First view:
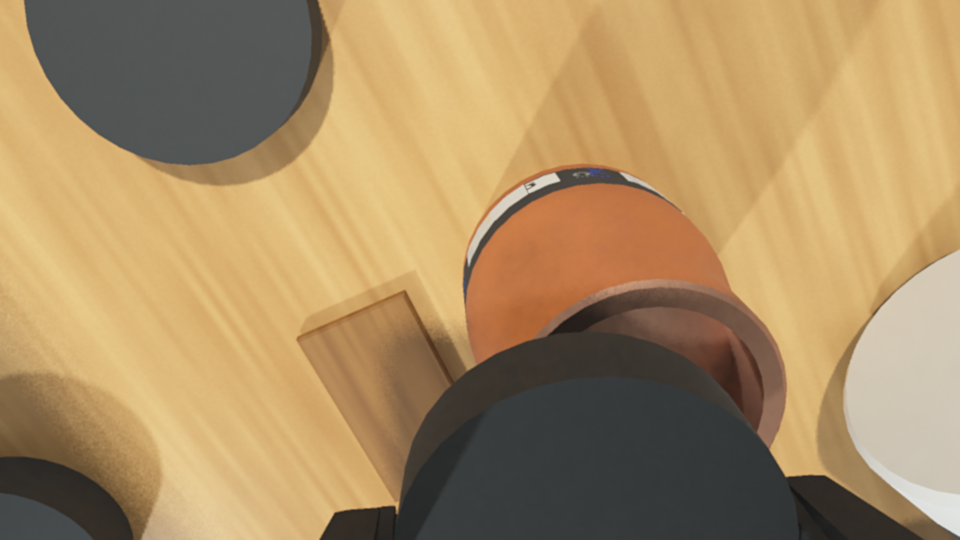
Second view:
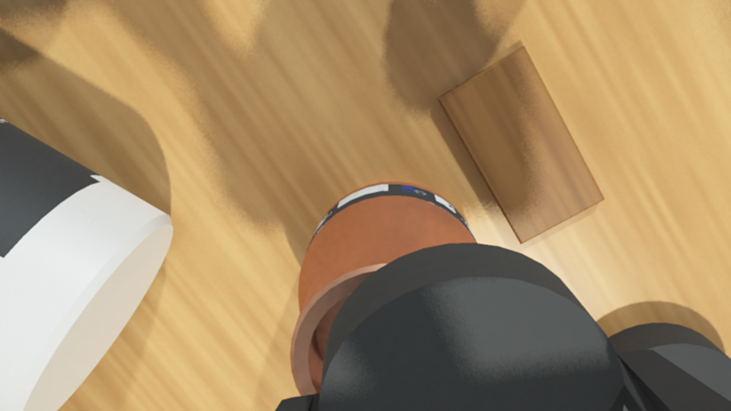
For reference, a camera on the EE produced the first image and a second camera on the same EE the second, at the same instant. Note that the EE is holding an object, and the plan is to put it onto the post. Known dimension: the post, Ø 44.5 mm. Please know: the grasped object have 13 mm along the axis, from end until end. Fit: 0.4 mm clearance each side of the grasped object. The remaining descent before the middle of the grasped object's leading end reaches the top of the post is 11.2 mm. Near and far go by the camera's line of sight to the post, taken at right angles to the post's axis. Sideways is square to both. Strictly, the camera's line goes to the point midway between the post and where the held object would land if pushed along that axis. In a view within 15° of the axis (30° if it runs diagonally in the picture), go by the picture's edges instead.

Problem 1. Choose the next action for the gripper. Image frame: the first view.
Tilt the object's tail end 5° further from the camera, pivoting on its leading end. Move the object 13 mm to the right. Then guide it straight on.
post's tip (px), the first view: x=647, y=415
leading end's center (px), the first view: x=579, y=494
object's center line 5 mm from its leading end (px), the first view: x=584, y=517
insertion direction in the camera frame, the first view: [-0.06, -0.36, 0.93]
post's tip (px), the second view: x=394, y=363
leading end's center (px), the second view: x=456, y=365
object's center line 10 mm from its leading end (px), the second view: x=467, y=400
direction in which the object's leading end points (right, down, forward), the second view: [-0.01, -0.32, 0.95]
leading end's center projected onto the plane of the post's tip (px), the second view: x=450, y=335
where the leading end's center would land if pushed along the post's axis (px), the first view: x=565, y=447

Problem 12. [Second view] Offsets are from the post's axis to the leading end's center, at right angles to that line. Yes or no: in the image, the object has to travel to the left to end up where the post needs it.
Yes

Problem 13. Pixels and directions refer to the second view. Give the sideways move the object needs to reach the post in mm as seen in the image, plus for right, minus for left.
-12 mm
